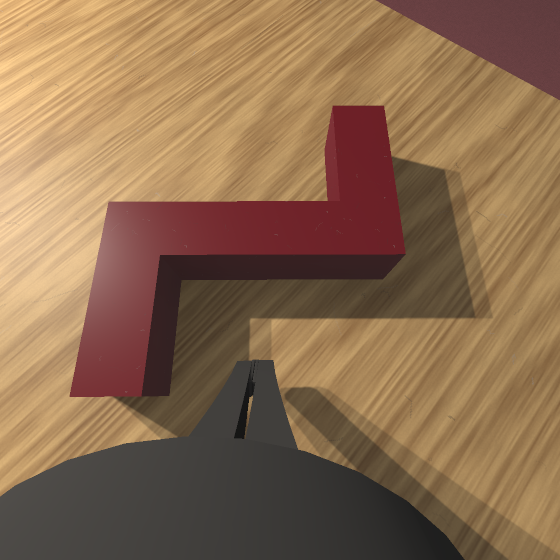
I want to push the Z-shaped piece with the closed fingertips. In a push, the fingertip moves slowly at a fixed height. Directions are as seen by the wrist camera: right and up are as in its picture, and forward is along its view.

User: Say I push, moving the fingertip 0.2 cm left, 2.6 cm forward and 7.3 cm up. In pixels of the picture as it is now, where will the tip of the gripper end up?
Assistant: (255, 212)

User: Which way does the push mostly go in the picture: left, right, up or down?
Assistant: up

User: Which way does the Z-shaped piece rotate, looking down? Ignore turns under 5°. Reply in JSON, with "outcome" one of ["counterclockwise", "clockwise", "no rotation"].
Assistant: {"outcome": "no rotation"}
